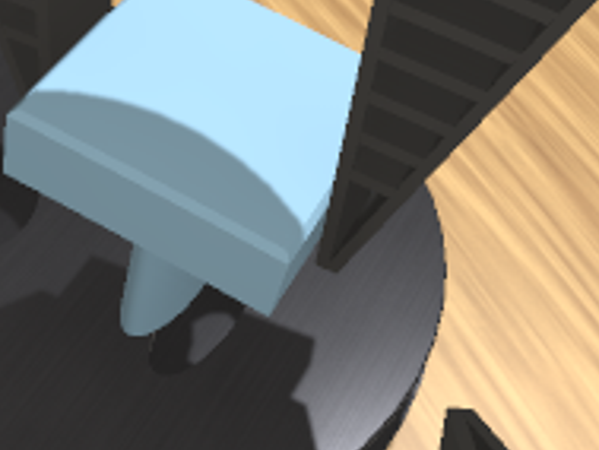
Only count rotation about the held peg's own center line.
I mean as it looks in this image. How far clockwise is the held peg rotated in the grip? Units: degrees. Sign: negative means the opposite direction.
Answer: 0
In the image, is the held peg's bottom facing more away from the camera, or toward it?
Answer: Away
